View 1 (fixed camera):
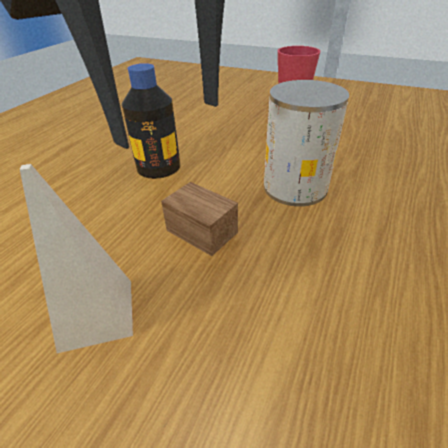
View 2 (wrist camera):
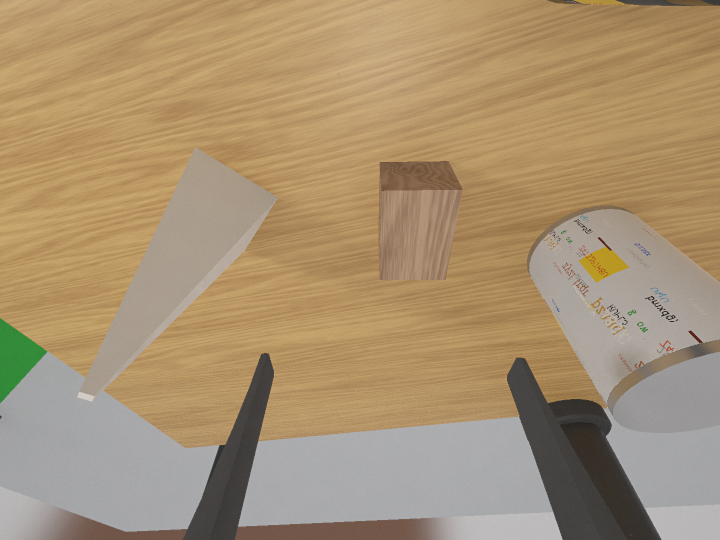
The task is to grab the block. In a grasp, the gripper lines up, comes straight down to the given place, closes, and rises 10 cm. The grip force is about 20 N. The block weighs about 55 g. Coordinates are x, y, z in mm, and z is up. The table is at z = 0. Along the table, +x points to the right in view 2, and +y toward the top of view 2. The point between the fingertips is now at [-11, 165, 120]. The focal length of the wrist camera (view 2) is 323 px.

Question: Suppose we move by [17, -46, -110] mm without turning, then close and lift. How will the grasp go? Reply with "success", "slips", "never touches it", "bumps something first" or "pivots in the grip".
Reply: never touches it
